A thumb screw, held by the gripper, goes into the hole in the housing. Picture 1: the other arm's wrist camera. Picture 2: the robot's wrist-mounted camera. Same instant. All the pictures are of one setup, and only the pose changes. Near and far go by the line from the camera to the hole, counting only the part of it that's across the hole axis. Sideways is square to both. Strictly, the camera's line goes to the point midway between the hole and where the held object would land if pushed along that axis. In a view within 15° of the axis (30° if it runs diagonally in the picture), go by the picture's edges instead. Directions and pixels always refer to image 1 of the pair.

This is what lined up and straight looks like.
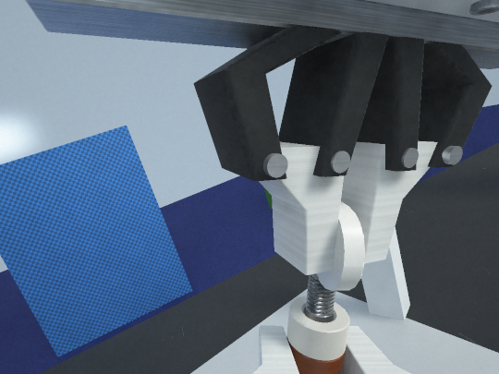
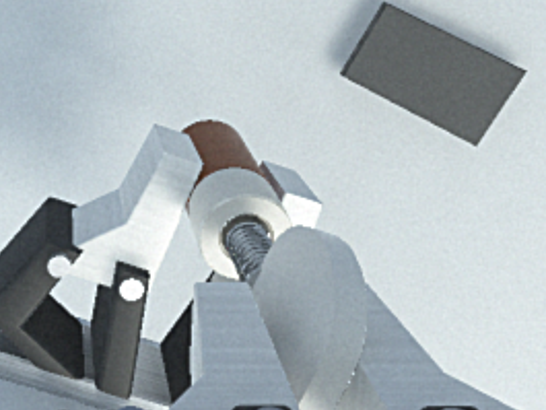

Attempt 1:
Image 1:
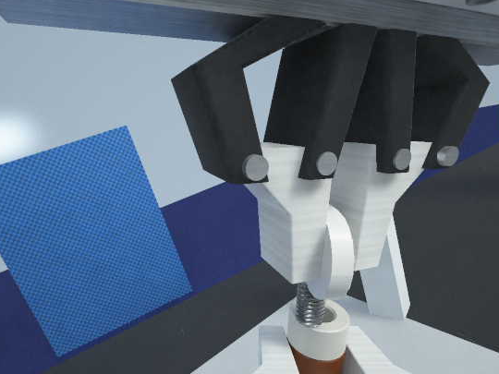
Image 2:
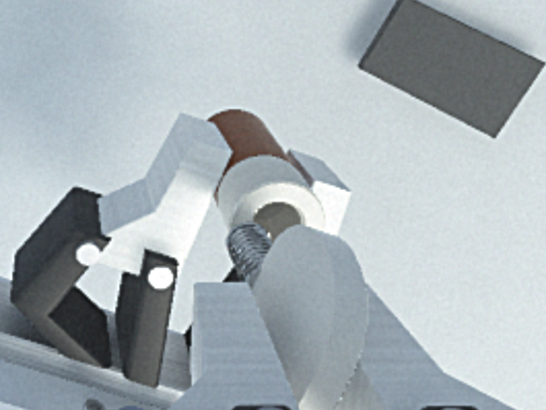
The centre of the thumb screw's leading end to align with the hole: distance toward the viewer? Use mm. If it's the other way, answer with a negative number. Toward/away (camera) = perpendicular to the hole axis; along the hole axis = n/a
-5.6
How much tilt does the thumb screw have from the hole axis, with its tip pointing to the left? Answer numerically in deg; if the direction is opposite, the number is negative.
0
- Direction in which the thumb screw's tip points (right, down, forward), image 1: [0.00, 0.96, 0.29]
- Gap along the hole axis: 0.8 mm

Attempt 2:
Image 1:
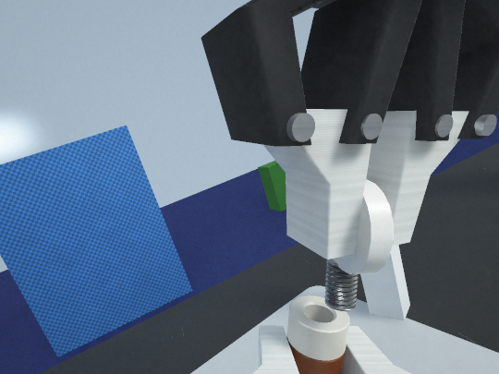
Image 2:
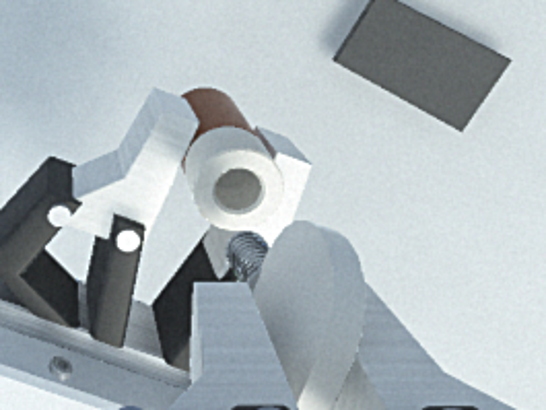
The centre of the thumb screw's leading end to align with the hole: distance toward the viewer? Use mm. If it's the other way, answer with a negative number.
-5.3
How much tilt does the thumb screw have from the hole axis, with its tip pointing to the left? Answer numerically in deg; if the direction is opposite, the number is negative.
-4
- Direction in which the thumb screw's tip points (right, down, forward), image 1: [0.03, 0.98, 0.20]
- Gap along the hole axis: 7.6 mm

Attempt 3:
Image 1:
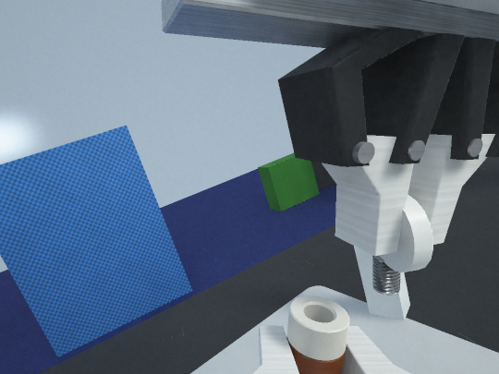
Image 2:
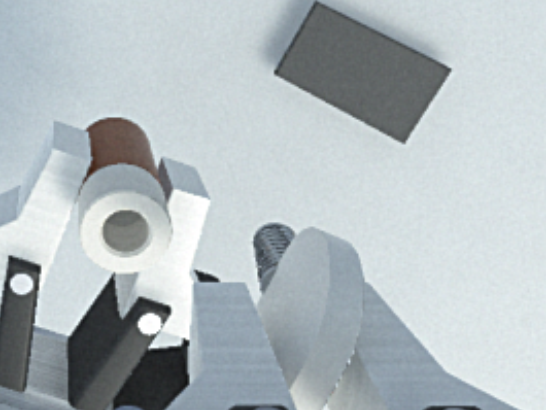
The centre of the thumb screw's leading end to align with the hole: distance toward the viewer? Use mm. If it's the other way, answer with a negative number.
20.1
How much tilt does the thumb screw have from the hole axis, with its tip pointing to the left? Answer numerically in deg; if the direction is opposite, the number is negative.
-7
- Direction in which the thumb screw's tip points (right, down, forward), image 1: [0.18, 0.92, 0.35]
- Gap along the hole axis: 2.5 mm

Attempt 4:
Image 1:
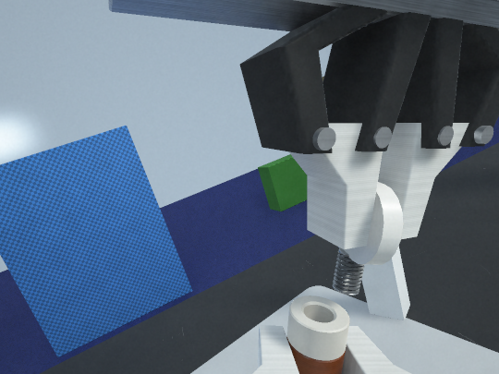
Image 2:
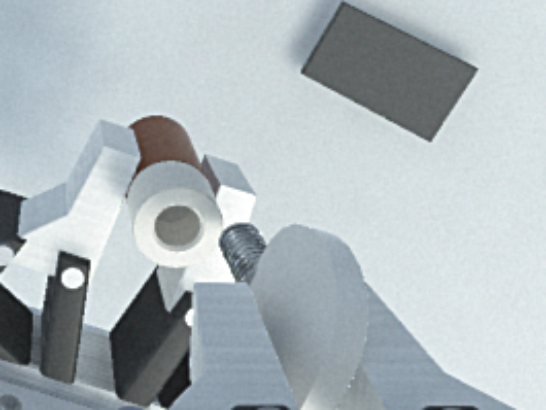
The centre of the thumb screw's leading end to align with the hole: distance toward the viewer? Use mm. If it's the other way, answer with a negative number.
7.8
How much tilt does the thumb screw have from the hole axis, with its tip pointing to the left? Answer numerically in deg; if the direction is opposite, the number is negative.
2
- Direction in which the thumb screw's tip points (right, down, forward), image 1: [-0.05, 0.96, 0.27]
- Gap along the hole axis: 5.2 mm
